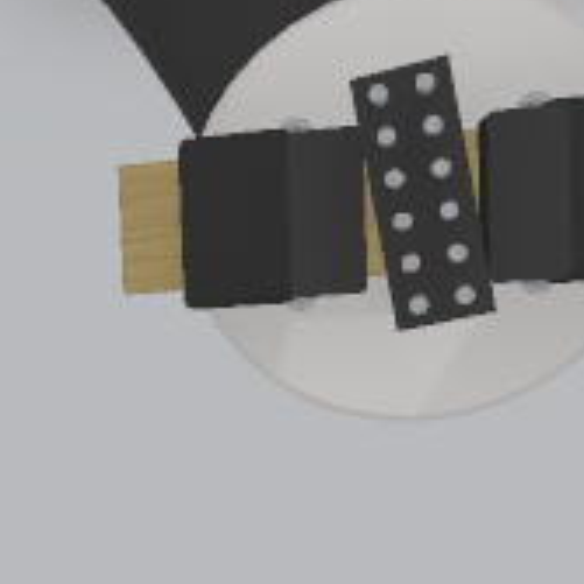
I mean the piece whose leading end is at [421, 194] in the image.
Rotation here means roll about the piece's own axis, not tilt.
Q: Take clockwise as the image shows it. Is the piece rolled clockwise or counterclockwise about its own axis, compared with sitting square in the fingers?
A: Counterclockwise
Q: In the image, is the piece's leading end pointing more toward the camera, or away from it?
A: Toward
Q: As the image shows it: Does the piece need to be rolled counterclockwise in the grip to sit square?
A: No
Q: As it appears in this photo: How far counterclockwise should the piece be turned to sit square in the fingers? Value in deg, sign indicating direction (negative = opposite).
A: -9
